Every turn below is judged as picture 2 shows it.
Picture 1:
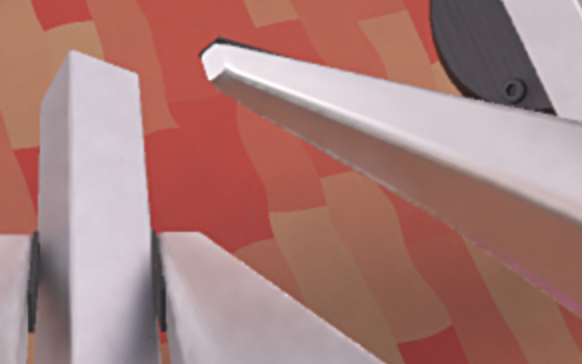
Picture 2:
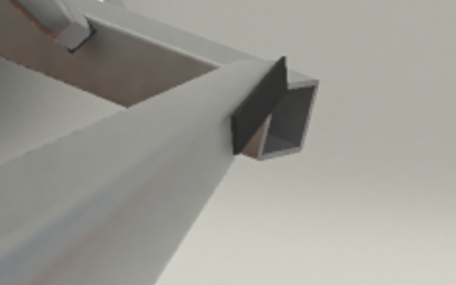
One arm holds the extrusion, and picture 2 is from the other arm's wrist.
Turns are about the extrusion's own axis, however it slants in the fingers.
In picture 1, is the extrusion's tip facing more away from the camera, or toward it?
away

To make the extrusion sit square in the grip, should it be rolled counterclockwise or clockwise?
clockwise

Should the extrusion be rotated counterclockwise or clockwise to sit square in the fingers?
clockwise
